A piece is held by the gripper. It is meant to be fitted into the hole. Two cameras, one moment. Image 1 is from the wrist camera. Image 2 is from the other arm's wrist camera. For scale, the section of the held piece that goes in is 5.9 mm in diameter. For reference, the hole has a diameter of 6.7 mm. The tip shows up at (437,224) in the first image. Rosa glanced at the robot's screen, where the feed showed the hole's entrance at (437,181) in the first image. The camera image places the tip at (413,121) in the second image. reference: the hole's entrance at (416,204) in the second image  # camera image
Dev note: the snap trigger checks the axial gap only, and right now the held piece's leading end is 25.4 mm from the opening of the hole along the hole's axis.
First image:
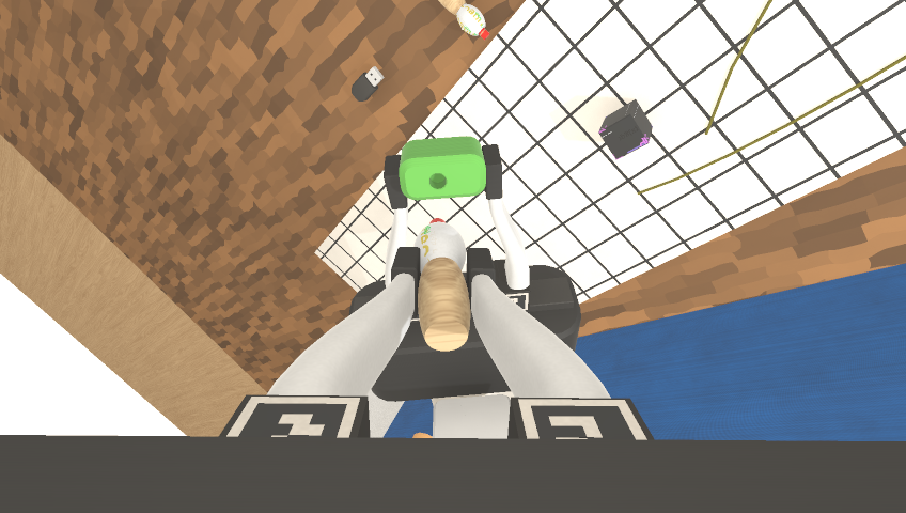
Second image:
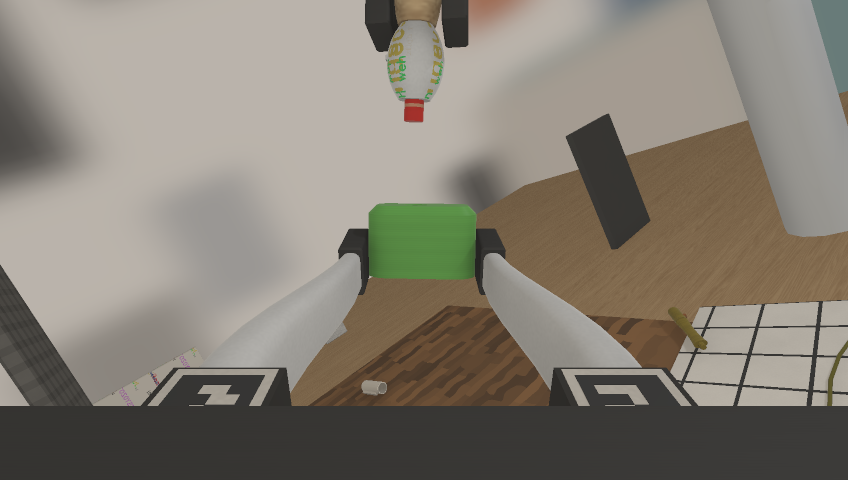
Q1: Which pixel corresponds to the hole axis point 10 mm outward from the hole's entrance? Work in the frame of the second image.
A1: (416,173)
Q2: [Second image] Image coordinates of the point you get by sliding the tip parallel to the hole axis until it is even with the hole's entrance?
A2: (413,205)
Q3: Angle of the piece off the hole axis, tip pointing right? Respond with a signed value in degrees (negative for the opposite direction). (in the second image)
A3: -2
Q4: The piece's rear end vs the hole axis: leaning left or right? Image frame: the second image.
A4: Right
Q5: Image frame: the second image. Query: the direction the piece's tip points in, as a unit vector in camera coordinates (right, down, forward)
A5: [-0.04, 0.98, 0.17]
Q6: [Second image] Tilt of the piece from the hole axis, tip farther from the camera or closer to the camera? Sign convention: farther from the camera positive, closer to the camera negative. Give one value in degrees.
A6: +1
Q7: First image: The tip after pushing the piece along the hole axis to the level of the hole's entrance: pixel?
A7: (437,192)
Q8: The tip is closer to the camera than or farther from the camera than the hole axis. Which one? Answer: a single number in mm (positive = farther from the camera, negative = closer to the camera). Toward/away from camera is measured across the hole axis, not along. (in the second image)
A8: -4.5
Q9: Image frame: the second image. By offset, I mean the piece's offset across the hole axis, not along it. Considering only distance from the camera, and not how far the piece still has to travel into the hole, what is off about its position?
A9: It is too close to the camera
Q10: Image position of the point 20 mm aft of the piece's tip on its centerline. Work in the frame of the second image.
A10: (416,51)
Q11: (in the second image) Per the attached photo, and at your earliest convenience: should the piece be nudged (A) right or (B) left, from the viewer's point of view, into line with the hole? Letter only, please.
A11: A
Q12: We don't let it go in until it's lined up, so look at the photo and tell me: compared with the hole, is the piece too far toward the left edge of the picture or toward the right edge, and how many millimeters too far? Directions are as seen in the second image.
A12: Toward the left edge, 0.9 mm
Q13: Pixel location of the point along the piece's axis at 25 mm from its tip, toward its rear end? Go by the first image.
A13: (440,267)
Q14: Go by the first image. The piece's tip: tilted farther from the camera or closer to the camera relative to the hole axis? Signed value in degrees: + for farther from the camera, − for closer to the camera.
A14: -1
